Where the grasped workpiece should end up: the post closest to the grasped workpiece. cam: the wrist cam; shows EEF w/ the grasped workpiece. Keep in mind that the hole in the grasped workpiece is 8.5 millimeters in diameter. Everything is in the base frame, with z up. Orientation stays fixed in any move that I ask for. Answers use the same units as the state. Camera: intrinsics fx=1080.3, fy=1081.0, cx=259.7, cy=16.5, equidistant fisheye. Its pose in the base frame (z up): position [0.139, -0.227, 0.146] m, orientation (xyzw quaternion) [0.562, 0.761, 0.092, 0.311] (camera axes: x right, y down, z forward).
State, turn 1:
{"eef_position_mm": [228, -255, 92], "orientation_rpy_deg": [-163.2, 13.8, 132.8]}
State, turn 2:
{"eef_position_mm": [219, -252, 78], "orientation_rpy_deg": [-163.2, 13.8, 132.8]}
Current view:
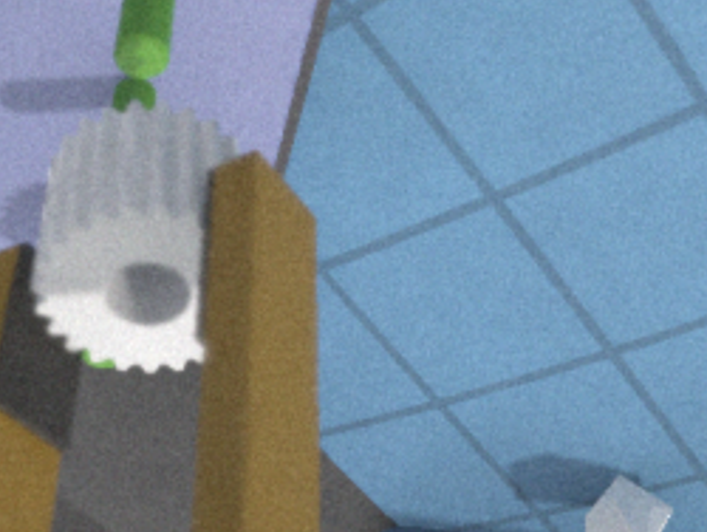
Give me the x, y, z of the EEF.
[219, -252, 78]
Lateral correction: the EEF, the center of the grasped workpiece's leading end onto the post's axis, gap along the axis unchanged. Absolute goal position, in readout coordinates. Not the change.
[219, -255, 79]
